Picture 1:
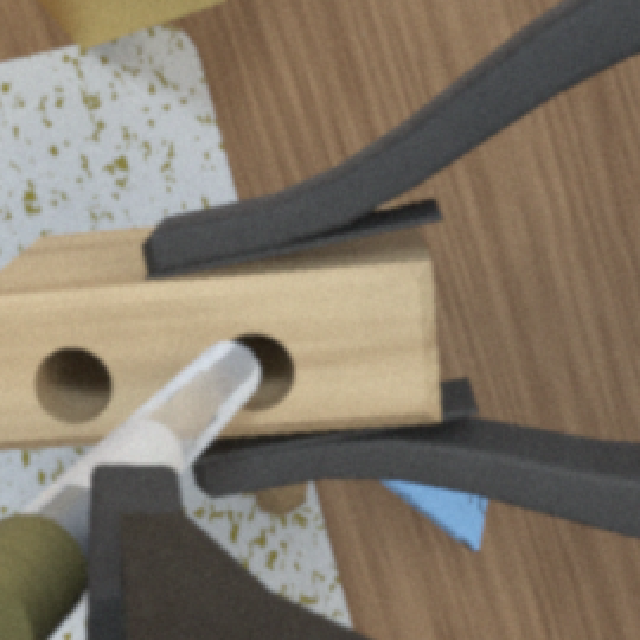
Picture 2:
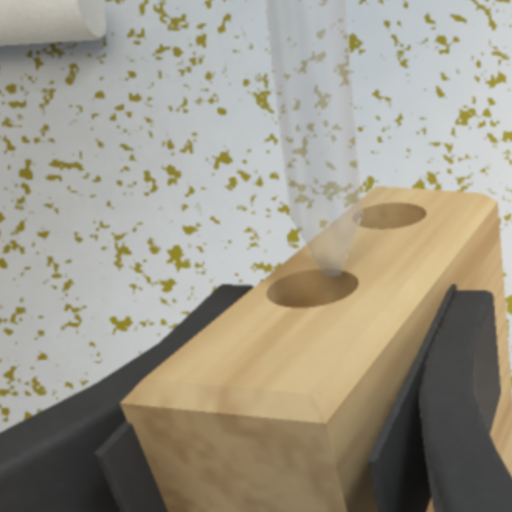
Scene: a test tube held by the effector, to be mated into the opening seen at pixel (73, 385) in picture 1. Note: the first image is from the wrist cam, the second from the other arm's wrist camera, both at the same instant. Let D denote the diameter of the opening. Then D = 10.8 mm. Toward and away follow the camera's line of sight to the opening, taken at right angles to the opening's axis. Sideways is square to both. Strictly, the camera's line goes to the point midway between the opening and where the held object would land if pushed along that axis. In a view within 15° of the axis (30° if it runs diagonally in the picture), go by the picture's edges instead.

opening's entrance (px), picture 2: (389, 215)
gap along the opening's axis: 1.3 mm
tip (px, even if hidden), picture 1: (239, 361)
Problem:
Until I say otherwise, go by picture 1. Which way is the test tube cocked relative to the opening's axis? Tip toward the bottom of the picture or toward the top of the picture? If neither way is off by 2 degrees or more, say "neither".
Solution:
neither
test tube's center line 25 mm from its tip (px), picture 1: (195, 405)
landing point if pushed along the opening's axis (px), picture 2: (334, 282)
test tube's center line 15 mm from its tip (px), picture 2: (320, 149)
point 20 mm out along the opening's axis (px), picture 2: (367, 75)
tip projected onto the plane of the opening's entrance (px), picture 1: (240, 359)
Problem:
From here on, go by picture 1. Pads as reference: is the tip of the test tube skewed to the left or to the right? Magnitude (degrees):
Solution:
17 degrees right
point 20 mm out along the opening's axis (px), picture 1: (48, 424)
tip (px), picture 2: (332, 273)
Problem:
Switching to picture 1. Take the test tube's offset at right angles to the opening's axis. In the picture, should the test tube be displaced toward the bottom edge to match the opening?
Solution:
Yes
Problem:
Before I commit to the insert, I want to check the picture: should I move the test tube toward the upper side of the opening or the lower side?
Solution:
Move it toward the lower side in the picture.
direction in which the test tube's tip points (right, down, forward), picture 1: [0.30, -0.23, 0.93]
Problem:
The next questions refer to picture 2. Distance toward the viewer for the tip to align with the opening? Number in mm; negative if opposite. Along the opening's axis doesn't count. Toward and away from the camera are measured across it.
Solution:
-21.0
